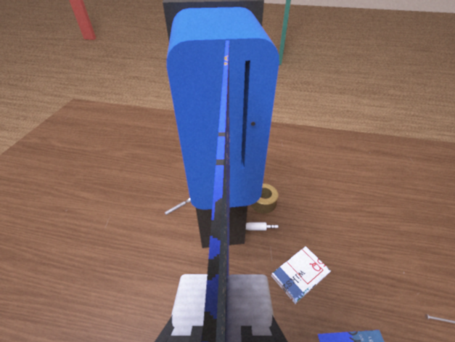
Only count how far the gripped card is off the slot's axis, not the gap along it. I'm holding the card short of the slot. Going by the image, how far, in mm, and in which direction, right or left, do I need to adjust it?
6.0 mm, right

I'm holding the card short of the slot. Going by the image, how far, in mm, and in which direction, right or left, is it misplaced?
6.0 mm, left

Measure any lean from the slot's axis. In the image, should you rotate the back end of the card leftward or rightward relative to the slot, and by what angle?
Rightward, 6°

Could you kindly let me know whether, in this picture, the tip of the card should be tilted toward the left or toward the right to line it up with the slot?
The tip should be tilted toward the left.

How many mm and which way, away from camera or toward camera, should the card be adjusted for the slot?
11.7 mm away from the camera.

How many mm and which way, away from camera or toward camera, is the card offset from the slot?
11.7 mm toward the camera.

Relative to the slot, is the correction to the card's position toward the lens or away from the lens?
Away from the lens

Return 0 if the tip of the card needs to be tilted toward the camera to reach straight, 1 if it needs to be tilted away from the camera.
0
